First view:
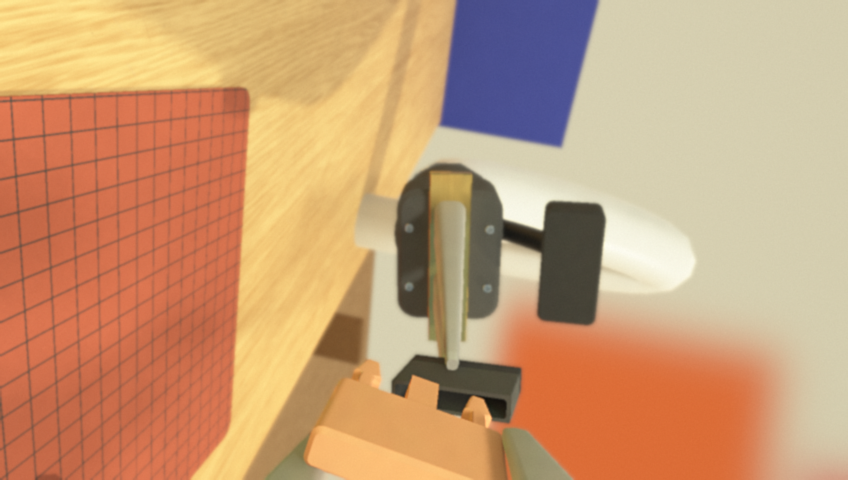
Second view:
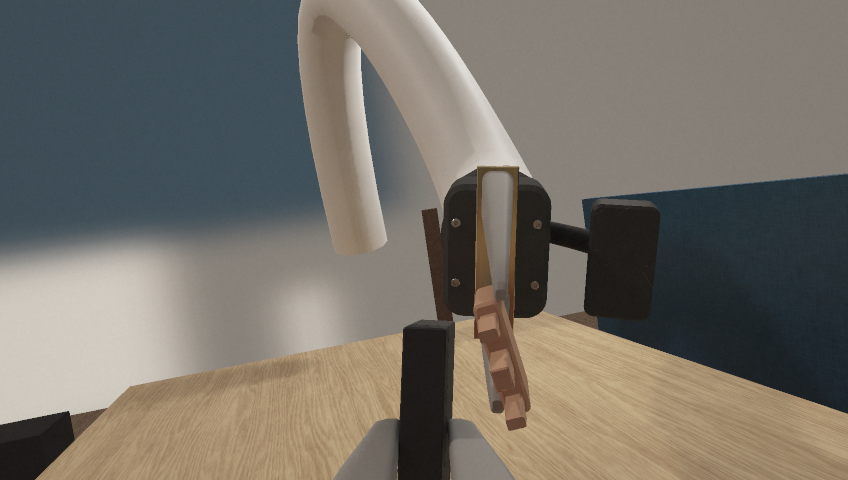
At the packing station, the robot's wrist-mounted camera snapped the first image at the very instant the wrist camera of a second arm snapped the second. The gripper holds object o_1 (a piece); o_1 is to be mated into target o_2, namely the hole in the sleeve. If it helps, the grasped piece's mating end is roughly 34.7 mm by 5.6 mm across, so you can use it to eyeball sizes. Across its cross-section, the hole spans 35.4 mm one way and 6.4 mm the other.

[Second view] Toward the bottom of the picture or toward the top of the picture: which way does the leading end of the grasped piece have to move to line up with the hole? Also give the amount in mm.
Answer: 0.0 mm
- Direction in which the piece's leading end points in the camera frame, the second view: [-0.13, 0.15, -0.98]
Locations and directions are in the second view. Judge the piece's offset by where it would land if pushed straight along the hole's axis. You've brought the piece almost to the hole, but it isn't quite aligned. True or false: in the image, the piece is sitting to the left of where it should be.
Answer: False
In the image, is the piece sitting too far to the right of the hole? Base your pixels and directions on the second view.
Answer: Yes
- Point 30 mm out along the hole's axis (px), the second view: [445, 378]
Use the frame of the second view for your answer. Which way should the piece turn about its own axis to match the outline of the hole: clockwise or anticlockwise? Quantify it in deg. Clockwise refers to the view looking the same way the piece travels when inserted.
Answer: 18° anticlockwise
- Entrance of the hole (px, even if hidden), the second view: [434, 399]
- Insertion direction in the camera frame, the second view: [-0.13, -0.08, -0.99]
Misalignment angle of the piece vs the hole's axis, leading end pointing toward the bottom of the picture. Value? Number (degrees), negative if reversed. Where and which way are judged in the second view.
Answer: 13
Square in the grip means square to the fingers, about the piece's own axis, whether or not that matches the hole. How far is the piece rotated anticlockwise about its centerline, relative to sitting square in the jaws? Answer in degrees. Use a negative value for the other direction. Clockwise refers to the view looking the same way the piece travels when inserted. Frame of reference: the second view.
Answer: -18
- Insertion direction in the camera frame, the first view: [0.30, -0.15, 0.94]
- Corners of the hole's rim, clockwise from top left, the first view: [394, 383], [507, 399], [506, 419], [394, 402]
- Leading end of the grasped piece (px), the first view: [422, 388]
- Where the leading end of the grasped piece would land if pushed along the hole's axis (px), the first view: [452, 349]
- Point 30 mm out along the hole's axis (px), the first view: [419, 449]
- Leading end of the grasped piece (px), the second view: [502, 380]
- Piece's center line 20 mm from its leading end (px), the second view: [502, 355]
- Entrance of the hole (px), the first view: [449, 401]
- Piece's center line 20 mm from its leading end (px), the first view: [415, 427]
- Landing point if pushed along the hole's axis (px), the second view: [503, 401]
